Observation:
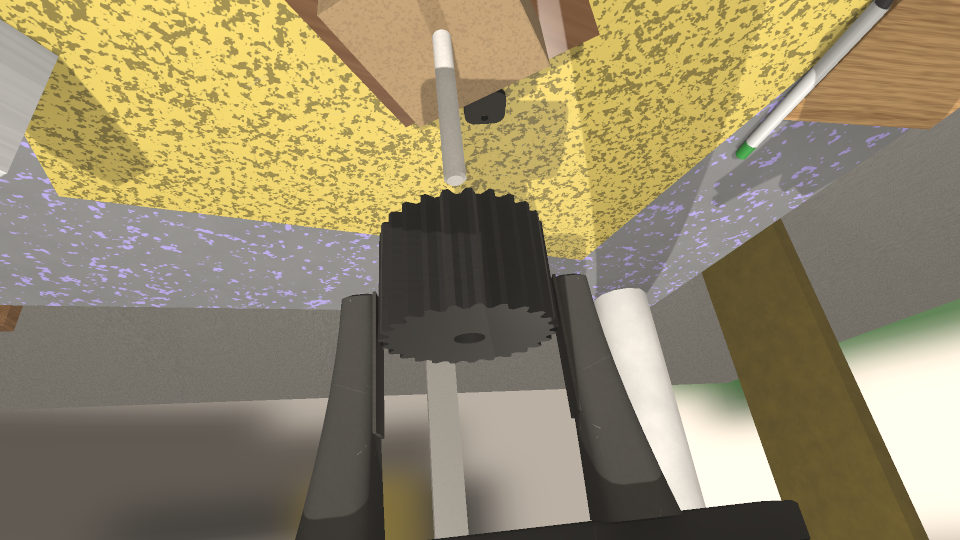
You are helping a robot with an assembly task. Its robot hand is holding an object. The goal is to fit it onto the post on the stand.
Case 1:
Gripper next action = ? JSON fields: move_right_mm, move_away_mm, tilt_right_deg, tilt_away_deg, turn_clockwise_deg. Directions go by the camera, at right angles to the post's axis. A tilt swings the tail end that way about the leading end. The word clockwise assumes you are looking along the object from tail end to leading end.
{"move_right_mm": -0.2, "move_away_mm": 7.0, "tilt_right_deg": 1, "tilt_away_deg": 0, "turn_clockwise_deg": 0}
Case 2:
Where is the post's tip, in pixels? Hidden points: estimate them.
(455, 180)
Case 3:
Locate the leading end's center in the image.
(461, 236)
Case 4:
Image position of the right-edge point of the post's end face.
(463, 180)
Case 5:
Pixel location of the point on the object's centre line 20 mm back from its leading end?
(468, 320)
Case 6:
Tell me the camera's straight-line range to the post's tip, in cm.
12.4 cm
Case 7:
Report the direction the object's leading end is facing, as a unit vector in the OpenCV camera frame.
[-0.08, -0.89, 0.44]
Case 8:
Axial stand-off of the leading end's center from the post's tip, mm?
20.9 mm
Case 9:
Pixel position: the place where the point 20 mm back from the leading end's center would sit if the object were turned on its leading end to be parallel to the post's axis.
(469, 319)
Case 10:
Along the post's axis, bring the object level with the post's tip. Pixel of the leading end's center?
(454, 162)
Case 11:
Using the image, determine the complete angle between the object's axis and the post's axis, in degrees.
1.1°
